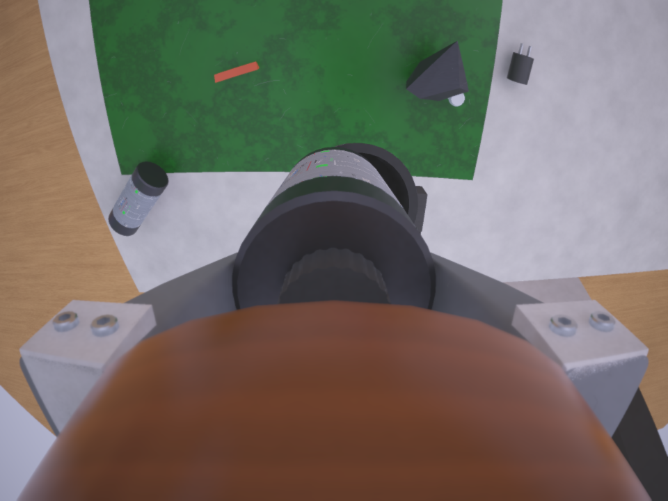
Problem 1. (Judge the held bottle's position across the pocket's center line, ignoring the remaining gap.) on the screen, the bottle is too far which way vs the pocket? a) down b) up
b
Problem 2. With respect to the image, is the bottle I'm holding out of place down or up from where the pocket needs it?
up
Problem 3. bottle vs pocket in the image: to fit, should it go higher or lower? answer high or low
low
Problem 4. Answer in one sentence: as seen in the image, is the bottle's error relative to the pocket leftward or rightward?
Its error is leftward.
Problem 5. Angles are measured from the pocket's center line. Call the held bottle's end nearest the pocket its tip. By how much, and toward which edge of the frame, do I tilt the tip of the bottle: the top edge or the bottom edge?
4.9° toward the bottom edge
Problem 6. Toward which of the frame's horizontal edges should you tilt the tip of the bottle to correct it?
Toward the bottom edge
